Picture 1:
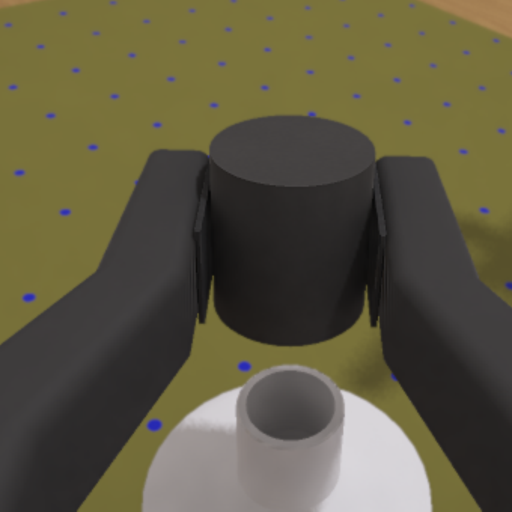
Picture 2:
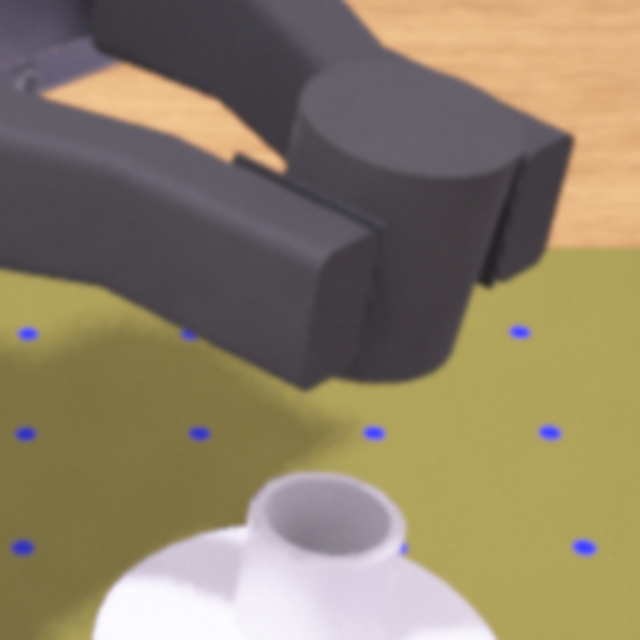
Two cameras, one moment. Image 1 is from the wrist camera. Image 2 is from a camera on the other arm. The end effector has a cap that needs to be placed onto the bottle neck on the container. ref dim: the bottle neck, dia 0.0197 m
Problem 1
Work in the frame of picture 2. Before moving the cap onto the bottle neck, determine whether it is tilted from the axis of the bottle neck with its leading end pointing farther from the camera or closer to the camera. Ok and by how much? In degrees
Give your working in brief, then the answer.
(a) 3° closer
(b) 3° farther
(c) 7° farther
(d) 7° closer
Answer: Leading end at (353, 323)
20 mm back along its center line: (396, 173)
If it were straight, that would be at (383, 167)
The difference has a component of 3.6 px closer to the camera
At about 4.16 px/mm, that's 3.6 / 4.16 = 0.9 mm
Its tail end leans asin(0.9 / 20) = 3° that way, so its leading end points farther from the camera
Final answer: b
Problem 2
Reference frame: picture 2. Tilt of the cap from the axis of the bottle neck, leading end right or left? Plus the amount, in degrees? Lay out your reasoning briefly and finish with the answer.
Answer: Leading end at (353, 323)
20 mm back along its center line: (396, 173)
If it were straight, that would be at (383, 167)
The difference has a component of 13.4 px right
At about 9.15 px/mm, that's 13.4 / 9.15 = 1.5 mm
Its tail end leans asin(1.5 / 20) = 4° that way, so its leading end points left
Final answer: 4° left
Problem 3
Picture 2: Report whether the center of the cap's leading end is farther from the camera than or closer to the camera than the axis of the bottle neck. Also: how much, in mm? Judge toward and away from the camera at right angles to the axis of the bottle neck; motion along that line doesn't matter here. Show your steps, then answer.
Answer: Picture 2: leading end at (353, 323), bottle neck at (327, 516)
Picture 1: leading end at (289, 298), bottle neck at (290, 403)
Let g be the gap along the axis, d the offset away from picture 2's camera, and s the offset to the right in picture 2
s ≈ -1.5 mm
In picture 2 it looks 22.7 mm out along the axis: 0.81 g + 0.59 d = 22.7
In picture 1 it looks 16.1 mm out along the axis: 0.67 g - 0.41 d + 0.62 s = 16.1
Solving: g = 26.6 mm, d = 1.9 mm
Final answer: 1.9 mm farther
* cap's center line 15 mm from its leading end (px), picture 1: (291, 217)
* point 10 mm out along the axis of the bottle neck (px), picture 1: (291, 363)
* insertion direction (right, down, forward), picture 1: [-0.04, 0.86, 0.51]
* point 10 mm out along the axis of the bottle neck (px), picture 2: (340, 451)
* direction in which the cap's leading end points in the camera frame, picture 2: [-0.10, 0.69, 0.72]
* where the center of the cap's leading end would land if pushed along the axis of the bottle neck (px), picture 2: (317, 505)
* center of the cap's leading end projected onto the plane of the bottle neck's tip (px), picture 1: (285, 414)
